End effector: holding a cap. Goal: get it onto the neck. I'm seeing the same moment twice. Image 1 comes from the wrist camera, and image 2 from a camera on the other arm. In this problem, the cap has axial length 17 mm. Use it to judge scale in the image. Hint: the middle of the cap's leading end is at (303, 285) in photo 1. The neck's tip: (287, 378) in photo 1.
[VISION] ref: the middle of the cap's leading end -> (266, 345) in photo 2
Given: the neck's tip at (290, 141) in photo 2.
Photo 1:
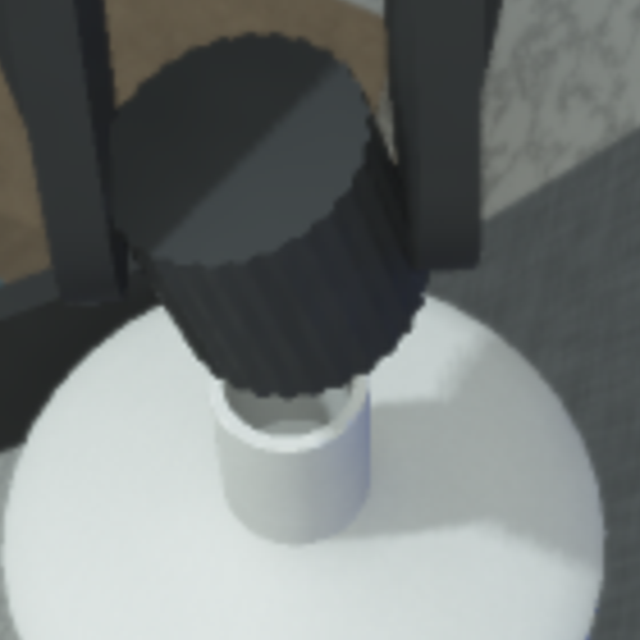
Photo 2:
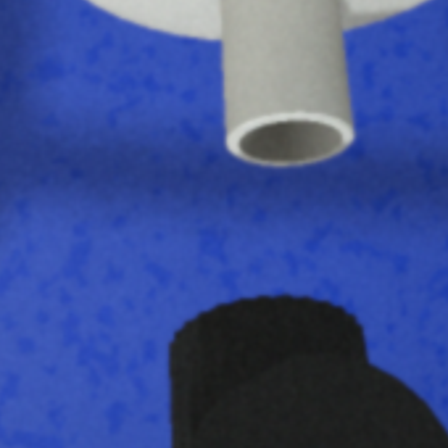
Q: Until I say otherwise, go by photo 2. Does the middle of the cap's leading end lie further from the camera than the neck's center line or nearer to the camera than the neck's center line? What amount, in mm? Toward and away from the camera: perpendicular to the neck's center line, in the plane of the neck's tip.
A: further, 1 mm
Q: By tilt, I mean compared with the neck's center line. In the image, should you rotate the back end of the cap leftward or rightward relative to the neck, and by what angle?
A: Leftward, 2°
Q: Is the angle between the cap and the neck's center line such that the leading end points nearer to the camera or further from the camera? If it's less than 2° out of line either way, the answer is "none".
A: further
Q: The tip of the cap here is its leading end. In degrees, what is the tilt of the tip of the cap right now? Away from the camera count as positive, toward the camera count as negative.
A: +13°
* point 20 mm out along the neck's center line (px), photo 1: (276, 238)
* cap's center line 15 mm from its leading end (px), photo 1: (239, 163)
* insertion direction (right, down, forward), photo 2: [-0.05, -0.84, 0.54]
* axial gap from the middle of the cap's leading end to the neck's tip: 19 mm
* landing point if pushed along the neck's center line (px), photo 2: (254, 149)
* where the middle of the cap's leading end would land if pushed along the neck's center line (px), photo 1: (311, 416)
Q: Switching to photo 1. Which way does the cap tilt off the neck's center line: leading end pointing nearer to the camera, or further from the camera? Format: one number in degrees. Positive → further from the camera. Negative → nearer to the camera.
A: -1
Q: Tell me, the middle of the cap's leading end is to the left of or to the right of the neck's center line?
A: right
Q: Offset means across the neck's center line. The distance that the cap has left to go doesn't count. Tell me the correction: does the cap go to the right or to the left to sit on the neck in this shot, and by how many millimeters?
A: To the left, 2 millimeters
